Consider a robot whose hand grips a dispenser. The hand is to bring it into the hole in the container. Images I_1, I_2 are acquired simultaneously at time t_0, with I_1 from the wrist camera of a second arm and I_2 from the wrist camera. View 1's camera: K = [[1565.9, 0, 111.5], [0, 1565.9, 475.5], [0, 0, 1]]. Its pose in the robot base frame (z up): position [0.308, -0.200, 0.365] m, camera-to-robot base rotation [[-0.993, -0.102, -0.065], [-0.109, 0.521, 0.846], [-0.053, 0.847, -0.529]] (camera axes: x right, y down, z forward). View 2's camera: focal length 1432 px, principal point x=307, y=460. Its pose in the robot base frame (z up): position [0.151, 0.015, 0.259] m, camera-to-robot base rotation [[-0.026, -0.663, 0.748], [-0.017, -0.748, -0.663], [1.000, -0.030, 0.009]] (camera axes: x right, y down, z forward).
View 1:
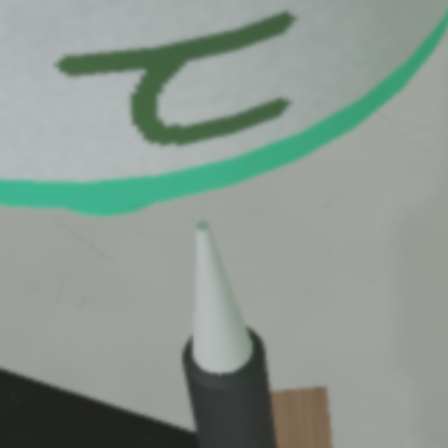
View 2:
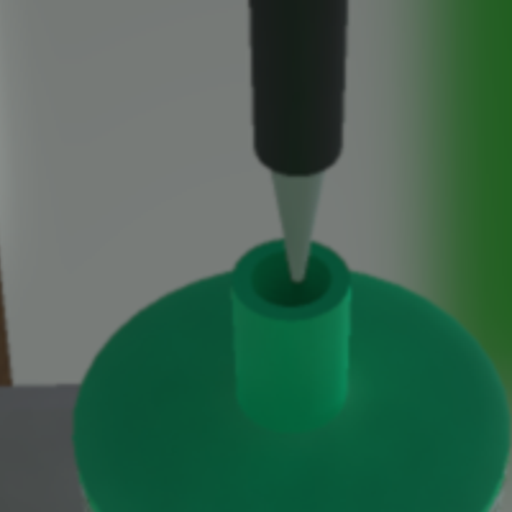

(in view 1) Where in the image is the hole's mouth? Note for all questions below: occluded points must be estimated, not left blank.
x=107, y=157
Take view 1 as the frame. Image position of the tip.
x=202, y=225
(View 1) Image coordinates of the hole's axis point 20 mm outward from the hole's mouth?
x=117, y=291
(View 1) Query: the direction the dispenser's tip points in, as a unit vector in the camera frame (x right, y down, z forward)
[-0.16, -0.54, -0.82]
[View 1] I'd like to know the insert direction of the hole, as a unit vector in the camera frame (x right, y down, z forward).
[-0.05, -0.54, -0.84]
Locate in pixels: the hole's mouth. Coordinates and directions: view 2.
x=291, y=278
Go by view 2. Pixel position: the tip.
x=297, y=276
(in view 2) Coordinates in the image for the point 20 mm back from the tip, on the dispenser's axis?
x=298, y=153
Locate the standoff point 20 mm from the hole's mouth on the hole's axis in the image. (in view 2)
x=290, y=151
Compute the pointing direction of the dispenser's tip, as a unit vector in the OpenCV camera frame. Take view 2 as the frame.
[-0.01, 0.55, 0.84]
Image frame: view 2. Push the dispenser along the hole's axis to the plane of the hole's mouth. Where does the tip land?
x=297, y=330
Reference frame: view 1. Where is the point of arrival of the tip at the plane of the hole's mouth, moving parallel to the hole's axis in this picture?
x=202, y=162
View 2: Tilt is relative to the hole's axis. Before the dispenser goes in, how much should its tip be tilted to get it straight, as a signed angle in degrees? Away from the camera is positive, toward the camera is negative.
-6°
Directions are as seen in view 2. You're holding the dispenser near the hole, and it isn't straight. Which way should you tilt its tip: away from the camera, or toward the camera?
toward
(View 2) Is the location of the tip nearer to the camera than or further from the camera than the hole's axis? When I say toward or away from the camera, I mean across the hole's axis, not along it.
nearer
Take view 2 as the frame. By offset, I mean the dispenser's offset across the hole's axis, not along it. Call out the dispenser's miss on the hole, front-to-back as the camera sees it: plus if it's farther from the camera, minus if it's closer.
-9 mm
